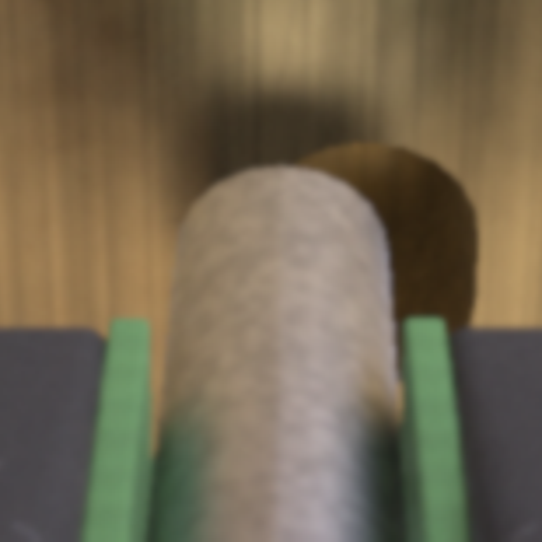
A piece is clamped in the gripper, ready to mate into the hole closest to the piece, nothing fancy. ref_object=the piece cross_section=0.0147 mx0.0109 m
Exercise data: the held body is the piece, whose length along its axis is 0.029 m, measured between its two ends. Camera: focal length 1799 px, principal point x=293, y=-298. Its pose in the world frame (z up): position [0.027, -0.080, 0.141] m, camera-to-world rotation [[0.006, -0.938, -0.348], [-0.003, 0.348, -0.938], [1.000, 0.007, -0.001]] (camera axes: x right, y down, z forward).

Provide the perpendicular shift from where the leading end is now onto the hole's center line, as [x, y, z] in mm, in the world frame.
[-2.2, 0.0, 4.5]
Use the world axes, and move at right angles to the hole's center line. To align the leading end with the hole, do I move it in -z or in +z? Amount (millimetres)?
+z, 5 mm
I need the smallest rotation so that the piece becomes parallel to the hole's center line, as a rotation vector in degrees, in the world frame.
[0, 0, 0]
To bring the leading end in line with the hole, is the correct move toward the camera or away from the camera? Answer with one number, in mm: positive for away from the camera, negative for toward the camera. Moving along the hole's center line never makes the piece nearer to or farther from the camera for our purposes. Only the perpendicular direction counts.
2
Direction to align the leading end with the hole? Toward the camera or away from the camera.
away
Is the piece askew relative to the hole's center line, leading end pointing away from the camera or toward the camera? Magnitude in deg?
0 degrees
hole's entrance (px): x=365, y=268
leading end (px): x=281, y=287
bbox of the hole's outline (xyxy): [252, 144, 478, 385]
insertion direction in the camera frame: [0.00, -0.35, 0.94]
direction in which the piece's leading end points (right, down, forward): [0.01, -0.34, 0.94]
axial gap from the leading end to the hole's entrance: 4 mm
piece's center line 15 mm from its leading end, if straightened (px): x=278, y=510
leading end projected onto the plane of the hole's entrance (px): x=282, y=234
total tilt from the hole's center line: 0 degrees
